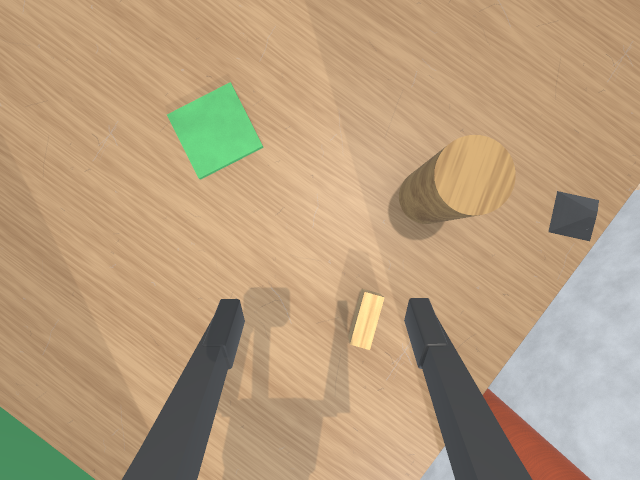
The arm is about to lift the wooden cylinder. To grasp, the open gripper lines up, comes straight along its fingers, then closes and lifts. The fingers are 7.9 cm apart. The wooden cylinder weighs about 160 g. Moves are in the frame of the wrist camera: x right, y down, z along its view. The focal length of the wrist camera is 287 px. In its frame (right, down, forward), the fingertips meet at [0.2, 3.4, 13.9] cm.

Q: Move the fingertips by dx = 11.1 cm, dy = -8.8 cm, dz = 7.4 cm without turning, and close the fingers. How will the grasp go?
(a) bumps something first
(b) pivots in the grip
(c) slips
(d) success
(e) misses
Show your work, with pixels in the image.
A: Open fingertips: [418, 167] and [526, 166]
Their height above the table: 9.2 cm
Way in: clear.
The fingers overlap it by 1.2 cm from their tips.
Width at the pads: 5.7 cm
Once gripped, the pads press on it head-on.
Weight: about 160 g
Center of mass: [446, 187]
The pads can hold that.
Answer: d
